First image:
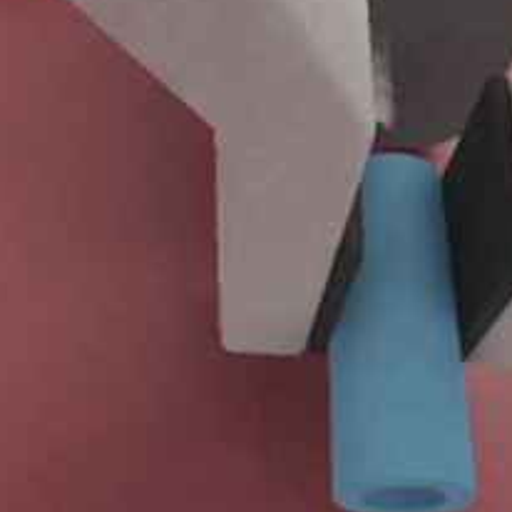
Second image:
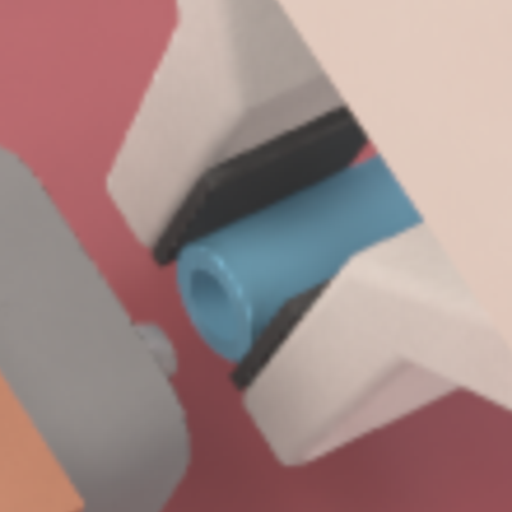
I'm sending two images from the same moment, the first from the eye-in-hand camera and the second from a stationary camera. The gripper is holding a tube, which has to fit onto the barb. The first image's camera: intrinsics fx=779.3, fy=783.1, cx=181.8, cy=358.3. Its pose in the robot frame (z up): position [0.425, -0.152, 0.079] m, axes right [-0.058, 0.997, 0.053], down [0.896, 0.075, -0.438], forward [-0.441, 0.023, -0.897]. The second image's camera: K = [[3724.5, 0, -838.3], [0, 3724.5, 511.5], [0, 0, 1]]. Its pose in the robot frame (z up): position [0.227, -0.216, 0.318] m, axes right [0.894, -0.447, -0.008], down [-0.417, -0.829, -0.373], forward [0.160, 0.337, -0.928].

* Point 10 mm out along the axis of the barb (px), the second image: [254, 303]
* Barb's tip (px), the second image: [159, 349]
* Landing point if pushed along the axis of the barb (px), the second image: [149, 335]
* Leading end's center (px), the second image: [213, 304]

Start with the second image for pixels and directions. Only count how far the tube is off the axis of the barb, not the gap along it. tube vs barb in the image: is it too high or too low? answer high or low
high
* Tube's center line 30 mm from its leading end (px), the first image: [401, 469]
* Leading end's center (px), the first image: [382, 189]
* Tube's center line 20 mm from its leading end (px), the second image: [401, 214]
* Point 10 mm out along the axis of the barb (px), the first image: [369, 213]
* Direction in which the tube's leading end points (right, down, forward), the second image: [-0.89, 0.42, -0.16]
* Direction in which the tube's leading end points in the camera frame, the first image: [0.06, -0.90, 0.44]
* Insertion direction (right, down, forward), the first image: [0.06, -0.90, 0.44]
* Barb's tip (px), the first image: [364, 136]

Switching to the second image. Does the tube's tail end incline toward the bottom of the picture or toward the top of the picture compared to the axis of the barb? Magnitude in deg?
0.0°

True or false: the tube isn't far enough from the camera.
False
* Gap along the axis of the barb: 6.7 mm
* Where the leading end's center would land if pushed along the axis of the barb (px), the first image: [378, 139]
